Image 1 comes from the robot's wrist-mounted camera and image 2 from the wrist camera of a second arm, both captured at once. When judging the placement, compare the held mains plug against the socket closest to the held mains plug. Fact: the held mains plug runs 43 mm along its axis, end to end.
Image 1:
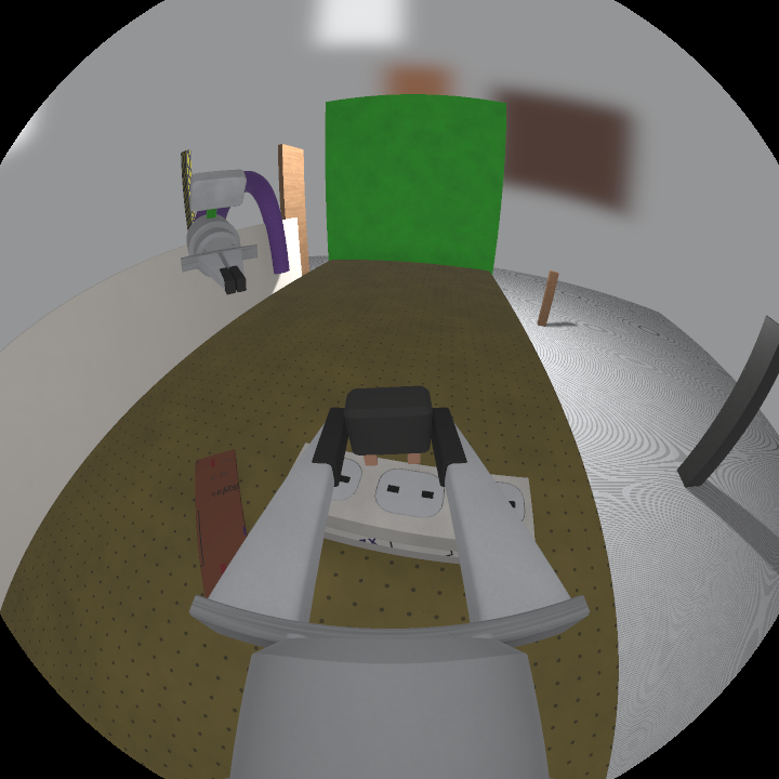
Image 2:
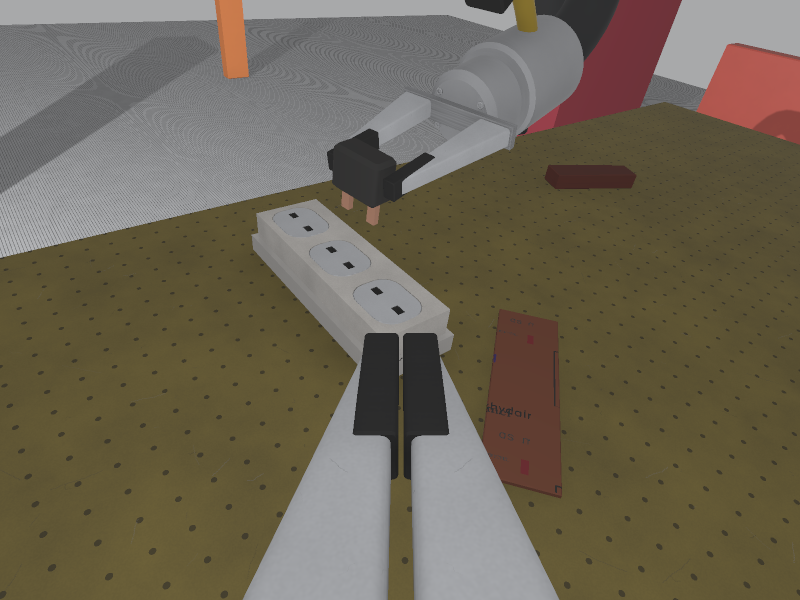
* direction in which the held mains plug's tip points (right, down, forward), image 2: [-0.14, 0.74, 0.66]
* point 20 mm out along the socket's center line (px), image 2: [340, 231]
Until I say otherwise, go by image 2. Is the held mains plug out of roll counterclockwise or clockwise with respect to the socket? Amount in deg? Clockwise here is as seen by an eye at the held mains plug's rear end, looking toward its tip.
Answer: counterclockwise, 12.0 degrees
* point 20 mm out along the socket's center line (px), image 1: [412, 473]
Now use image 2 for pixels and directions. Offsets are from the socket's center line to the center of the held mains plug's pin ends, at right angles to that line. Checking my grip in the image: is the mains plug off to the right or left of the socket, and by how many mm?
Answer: Right, 11.6 mm
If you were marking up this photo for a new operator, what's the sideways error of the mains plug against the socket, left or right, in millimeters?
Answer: Right, 11.6 mm
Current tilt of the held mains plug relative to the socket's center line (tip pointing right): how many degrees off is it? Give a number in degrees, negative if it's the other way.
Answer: -2.3
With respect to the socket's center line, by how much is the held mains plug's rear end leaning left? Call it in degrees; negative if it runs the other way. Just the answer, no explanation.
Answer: -2.3
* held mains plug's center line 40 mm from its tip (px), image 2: [364, 156]
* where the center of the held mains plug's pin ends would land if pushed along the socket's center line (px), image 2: [356, 262]
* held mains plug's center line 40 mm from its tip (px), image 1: [387, 403]
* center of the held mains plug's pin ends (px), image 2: [359, 215]
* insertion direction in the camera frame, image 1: [-0.02, 0.79, 0.61]
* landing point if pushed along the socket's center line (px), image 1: [391, 497]
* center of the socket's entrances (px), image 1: [410, 491]
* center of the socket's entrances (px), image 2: [339, 257]
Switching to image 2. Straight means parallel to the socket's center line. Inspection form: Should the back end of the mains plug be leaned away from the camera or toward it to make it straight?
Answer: The back end should be leaned 3.7° away from the camera.
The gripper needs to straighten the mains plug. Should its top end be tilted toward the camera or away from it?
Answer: away
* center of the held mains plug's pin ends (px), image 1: [392, 462]
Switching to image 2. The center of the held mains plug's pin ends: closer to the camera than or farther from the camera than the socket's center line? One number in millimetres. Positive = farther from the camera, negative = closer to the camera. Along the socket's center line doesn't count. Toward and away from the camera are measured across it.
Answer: -5.5
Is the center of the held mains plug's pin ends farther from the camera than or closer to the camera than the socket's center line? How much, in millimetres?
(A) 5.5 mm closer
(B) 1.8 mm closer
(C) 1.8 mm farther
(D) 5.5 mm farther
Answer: A
